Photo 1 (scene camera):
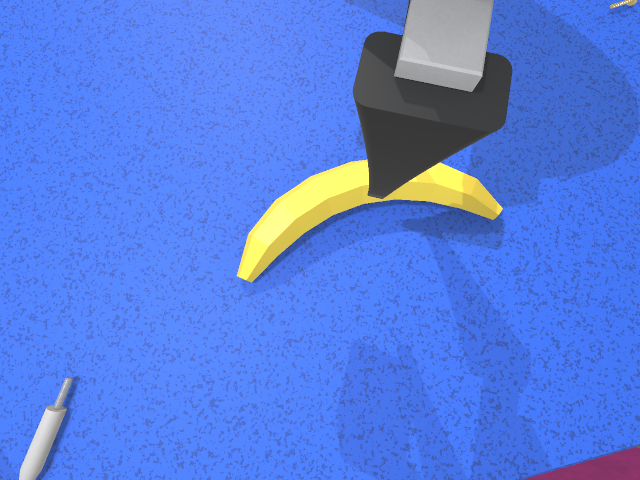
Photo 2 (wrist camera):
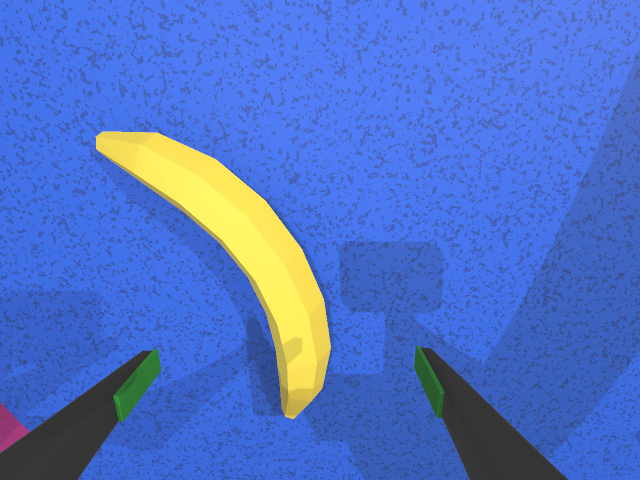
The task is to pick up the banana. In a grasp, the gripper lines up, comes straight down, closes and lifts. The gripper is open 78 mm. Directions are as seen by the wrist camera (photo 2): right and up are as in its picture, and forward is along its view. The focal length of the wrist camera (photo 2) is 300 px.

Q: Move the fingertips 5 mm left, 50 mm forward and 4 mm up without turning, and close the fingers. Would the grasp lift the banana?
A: No
